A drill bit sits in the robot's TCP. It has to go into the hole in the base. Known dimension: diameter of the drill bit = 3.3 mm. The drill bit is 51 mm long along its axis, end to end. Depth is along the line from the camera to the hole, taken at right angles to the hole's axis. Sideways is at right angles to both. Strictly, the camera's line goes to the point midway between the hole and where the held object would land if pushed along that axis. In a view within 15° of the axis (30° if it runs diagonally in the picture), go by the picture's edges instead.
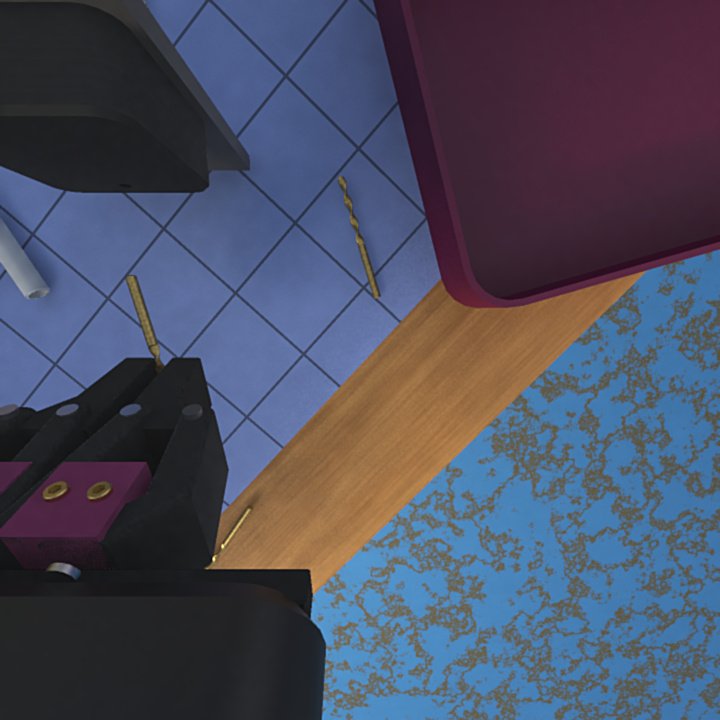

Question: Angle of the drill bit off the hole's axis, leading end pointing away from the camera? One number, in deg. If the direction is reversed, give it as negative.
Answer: +8
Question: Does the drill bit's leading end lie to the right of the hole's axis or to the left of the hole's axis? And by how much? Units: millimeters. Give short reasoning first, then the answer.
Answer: Leading end at (130, 276), hole at (125, 185)
Gap along the axis ≈ 27.4 mm
Pushed straight in, it lands at (121, 184)
Its miss has a component of 3.8 px to the left
Scale that way ≈ 3.85 px/mm
Offset = 3.8 / 3.85 = 1.0 mm
Final answer: Left, 1.0 mm
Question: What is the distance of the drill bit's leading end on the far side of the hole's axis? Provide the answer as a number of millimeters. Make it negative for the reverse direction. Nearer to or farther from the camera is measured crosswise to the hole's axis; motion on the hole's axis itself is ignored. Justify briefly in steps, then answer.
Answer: Leading end at (130, 276), hole at (125, 185)
Gap along the axis ≈ 27.4 mm
Pushed straight in, it lands at (121, 184)
Its miss has a component of 1.0 px nearer to the camera
Scale that way ≈ 0.94 px/mm
Offset = 1.0 / 0.94 = 1.1 mm
Final answer: -1.1
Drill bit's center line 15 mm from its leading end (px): (145, 322)
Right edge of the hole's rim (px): (132, 186)
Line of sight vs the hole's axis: 75°
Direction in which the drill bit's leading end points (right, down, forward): [-0.24, -0.96, -0.14]
